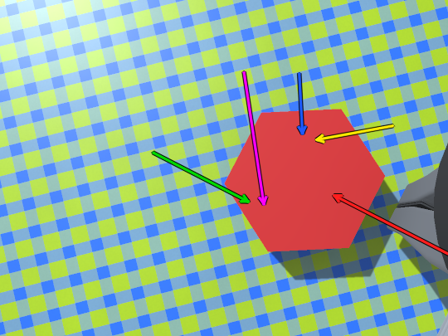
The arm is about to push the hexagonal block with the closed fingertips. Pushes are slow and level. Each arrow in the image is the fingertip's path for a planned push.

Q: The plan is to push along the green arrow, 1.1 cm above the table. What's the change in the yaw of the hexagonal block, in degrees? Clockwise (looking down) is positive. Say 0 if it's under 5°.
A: -12

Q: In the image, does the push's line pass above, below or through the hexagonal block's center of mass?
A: Below it

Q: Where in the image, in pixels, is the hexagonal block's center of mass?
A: [302, 181]

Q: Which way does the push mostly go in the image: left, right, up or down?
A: right

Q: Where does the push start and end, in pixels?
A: From [153, 152] to [248, 201]
